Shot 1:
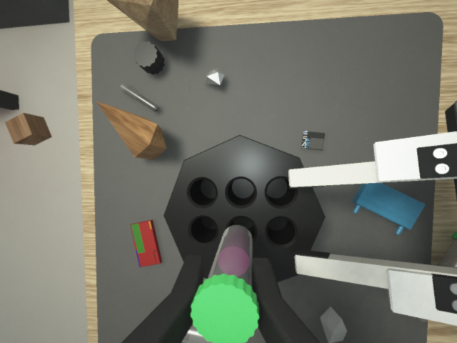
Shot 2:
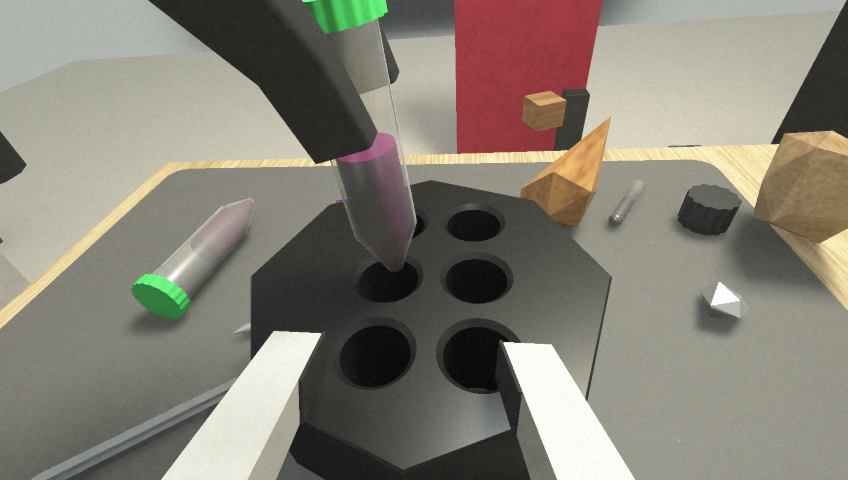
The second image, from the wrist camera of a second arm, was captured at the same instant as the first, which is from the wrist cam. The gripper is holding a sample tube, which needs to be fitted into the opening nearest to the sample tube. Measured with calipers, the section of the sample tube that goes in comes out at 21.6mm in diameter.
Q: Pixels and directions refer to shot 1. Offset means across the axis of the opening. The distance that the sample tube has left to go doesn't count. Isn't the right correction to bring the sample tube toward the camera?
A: No
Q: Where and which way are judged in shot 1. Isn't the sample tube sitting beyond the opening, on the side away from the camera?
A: No
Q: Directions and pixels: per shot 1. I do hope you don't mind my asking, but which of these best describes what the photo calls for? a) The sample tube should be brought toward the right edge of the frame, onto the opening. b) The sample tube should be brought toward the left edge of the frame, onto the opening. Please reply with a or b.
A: a
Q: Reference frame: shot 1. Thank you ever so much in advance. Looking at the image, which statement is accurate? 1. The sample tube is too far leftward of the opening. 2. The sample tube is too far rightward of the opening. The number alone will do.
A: 1
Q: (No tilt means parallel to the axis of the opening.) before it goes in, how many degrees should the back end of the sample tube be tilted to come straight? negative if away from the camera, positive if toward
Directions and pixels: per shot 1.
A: +4°
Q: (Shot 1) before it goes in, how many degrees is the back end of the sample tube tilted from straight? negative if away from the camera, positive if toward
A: -4°
